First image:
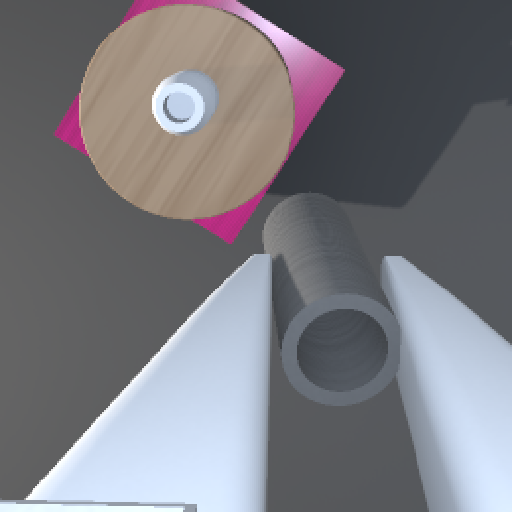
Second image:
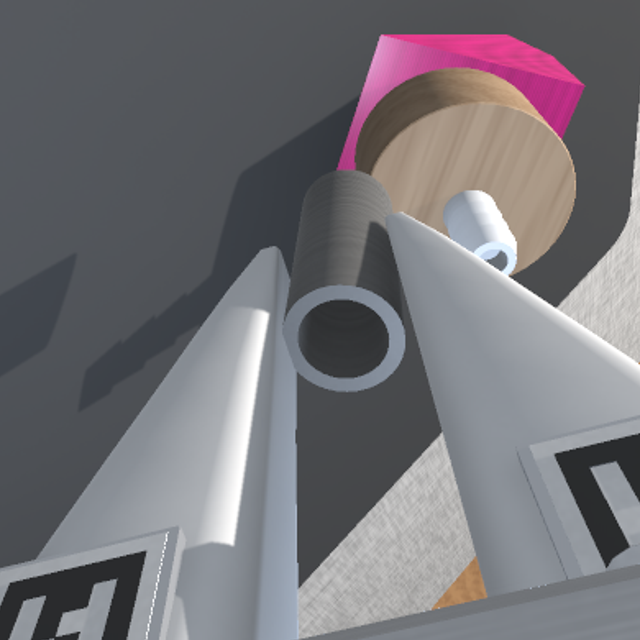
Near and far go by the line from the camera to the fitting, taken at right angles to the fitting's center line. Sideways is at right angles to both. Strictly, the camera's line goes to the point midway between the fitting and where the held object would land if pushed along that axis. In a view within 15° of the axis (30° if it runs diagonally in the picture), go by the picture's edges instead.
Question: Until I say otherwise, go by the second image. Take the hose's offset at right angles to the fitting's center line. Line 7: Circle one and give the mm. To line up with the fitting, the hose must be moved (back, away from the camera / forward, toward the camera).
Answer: Back, away from the camera, 24 mm

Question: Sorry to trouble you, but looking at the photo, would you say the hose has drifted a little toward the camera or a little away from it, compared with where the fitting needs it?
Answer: toward

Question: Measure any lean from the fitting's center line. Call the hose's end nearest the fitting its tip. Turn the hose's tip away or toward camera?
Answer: toward

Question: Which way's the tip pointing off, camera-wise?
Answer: Away from the camera.

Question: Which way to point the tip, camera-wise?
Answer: Toward the camera.

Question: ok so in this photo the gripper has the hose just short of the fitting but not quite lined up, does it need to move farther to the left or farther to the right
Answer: farther to the right

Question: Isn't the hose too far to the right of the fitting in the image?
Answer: No

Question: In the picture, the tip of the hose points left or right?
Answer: right
